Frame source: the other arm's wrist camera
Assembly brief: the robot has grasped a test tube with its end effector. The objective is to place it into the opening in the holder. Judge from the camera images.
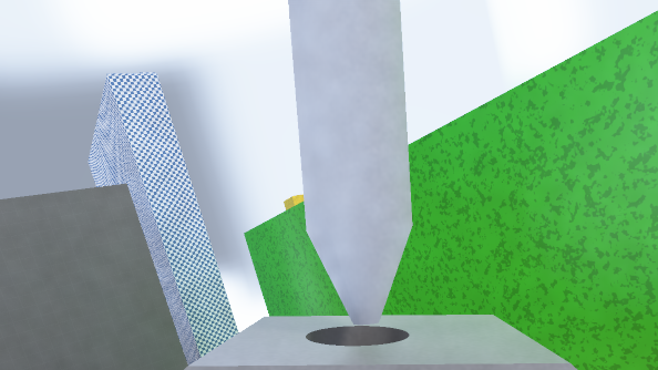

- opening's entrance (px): (357,334)
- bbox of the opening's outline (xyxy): [305, 325, 409, 345]
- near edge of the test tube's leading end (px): (366,324)
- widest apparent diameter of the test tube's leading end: 26 px
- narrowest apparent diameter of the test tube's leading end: 3 px
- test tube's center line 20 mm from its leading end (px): (357,194)
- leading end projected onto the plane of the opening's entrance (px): (366,337)
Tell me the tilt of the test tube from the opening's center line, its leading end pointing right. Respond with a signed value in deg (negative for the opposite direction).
3
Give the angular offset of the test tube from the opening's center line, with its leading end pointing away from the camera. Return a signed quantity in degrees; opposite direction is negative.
-3
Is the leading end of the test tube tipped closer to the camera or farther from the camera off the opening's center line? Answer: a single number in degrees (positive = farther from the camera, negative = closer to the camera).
-3
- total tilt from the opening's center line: 4°
